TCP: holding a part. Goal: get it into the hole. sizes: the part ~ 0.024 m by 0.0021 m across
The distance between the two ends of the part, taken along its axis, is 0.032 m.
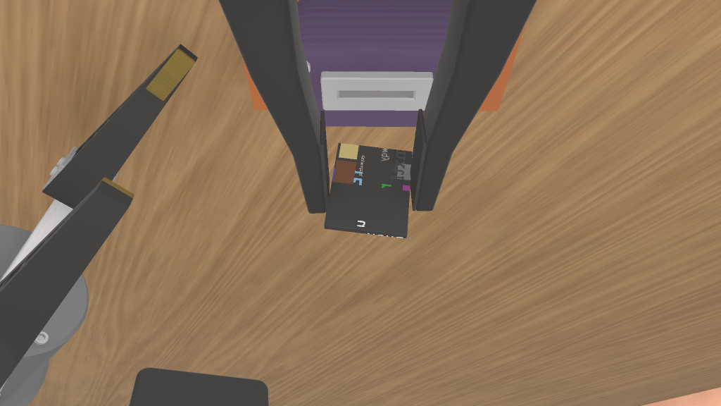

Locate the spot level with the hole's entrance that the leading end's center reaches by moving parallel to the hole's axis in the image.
(374,111)

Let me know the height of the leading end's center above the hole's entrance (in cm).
1.68 cm

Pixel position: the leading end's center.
(375,148)

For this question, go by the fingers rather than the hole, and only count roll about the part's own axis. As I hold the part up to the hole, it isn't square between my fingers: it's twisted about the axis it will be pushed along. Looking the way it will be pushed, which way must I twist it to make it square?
Counterclockwise

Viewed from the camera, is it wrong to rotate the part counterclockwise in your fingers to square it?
No

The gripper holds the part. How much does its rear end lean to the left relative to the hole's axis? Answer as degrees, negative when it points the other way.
+6

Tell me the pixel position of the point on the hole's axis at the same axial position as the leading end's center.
(377,132)

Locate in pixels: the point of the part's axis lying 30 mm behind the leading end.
(365,226)

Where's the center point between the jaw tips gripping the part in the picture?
(370,195)

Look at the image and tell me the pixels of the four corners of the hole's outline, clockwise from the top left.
(338,91), (414,92), (413,99), (339,98)

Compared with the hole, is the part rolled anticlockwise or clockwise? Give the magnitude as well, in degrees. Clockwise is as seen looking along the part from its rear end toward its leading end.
clockwise, 3°

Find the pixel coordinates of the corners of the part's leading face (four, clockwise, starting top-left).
(338,142), (412,151), (411,155), (338,146)

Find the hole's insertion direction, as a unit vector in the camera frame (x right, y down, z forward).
[0.00, -0.82, 0.57]

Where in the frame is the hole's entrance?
(376,95)

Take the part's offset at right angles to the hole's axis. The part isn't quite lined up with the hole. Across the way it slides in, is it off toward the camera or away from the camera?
away

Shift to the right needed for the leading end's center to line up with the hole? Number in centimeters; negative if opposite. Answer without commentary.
+0.08

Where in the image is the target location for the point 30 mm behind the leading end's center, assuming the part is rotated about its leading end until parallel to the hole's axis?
(376,227)

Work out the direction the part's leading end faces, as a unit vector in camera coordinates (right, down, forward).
[0.11, -0.81, 0.58]
